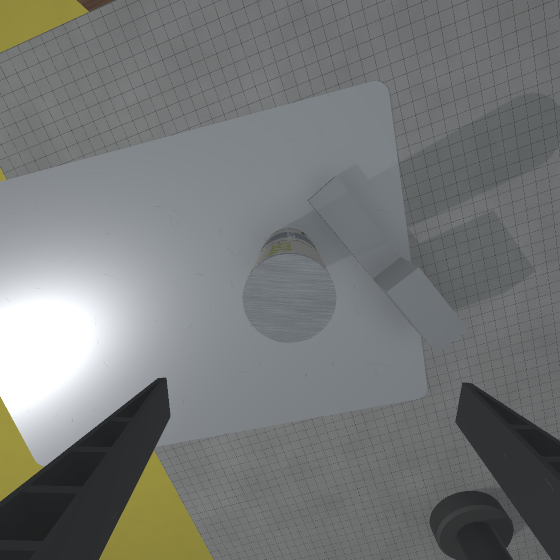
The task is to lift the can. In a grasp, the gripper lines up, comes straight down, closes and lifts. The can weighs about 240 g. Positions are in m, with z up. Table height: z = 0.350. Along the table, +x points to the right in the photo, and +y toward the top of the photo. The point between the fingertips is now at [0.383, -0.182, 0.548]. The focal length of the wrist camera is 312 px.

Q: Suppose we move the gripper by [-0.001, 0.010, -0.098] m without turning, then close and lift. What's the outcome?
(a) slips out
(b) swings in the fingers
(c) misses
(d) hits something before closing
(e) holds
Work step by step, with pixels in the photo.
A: Open fingertips: [218, 294] and [381, 296]
Their height above the table: 0.101 m
Way in: clear.
The fingers overlap it by 0.033 m from their tips.
Width at the pads: 0.054 m
Once gripped, the pads press on it head-on.
Weight: about 240 g
Center of mass: [288, 271], 0.008 m horizontally from the middle of where it's gripped
The pads can hold that.
Answer: e

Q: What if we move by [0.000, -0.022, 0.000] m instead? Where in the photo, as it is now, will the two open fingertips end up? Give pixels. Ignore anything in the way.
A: [173, 445] and [450, 451]

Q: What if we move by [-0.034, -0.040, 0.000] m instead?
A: [97, 478] and [360, 484]

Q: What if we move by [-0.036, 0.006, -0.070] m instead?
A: [150, 314] and [335, 316]
